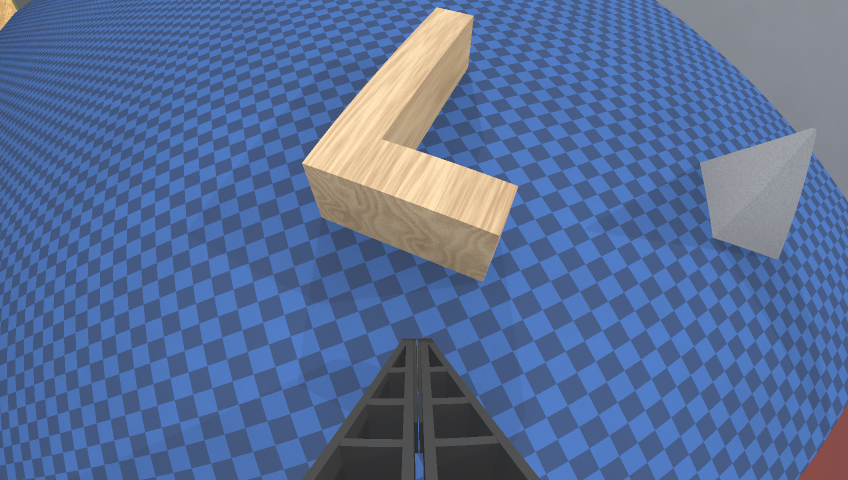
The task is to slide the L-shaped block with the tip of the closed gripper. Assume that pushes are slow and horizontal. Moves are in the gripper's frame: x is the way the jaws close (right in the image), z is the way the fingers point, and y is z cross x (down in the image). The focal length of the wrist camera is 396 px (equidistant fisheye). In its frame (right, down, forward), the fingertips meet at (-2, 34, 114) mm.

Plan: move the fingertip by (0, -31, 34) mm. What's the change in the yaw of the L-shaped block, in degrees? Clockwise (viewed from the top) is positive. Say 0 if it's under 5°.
0

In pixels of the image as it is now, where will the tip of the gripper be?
(416, 219)

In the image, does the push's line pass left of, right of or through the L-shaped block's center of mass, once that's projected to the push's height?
Through it

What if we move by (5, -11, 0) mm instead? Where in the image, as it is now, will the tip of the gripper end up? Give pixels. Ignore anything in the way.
(432, 321)

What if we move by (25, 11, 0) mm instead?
(496, 379)

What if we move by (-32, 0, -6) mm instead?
(306, 364)

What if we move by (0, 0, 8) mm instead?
(416, 339)
